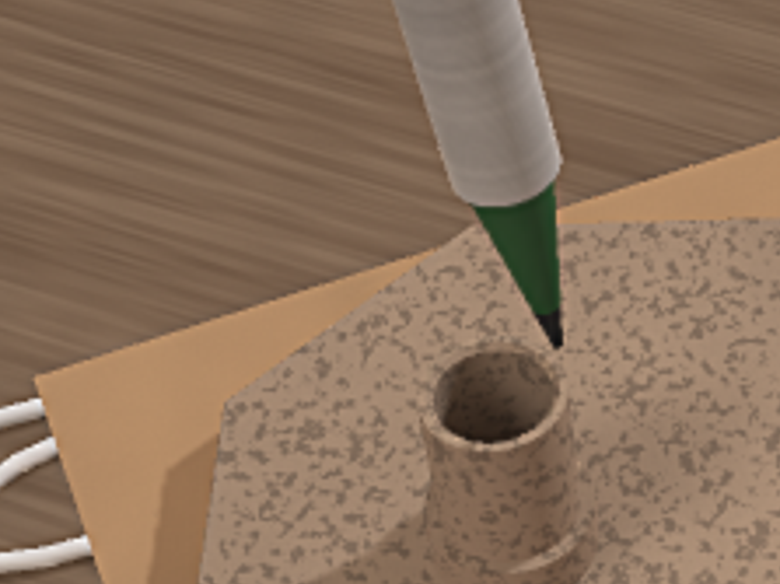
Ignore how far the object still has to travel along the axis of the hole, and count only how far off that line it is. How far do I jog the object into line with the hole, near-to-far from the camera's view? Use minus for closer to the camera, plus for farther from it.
+2.9 mm

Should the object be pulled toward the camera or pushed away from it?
pushed

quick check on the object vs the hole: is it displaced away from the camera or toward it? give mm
toward the camera, 2.9 mm

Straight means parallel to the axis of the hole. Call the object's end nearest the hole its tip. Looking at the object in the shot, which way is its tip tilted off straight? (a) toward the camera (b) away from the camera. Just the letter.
a

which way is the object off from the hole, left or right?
right

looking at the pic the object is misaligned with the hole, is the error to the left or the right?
to the right

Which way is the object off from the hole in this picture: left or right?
right

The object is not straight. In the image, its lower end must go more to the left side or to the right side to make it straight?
left

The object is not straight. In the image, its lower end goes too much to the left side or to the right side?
right

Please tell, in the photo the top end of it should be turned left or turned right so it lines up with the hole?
right
